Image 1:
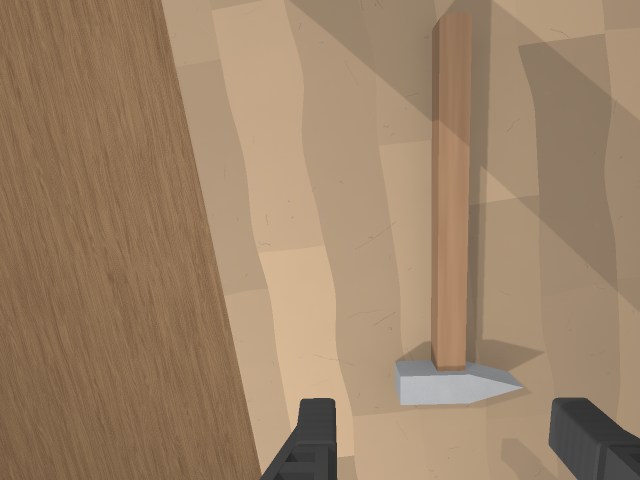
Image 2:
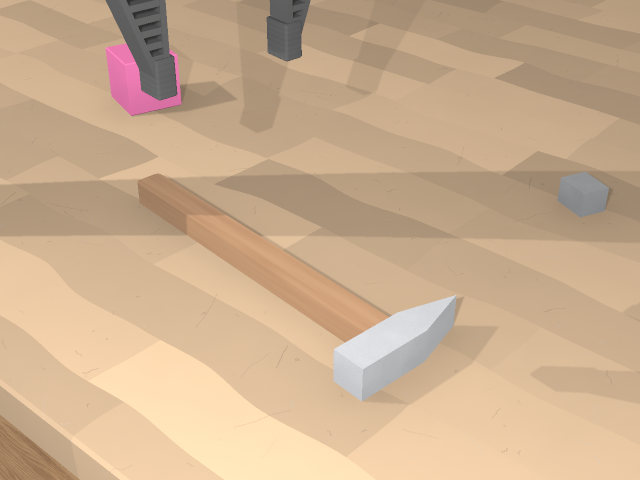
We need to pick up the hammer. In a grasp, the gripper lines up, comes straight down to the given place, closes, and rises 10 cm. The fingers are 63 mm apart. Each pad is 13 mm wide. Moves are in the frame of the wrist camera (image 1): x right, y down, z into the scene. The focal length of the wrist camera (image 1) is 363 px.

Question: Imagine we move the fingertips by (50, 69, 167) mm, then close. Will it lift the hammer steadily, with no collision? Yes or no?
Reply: No

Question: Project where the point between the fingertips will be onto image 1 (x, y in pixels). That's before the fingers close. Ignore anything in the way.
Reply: (434, 402)

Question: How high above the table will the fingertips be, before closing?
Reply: 5 mm

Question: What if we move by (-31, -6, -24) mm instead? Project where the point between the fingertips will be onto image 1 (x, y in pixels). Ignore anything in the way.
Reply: (343, 448)

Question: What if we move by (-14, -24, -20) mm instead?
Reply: (409, 363)
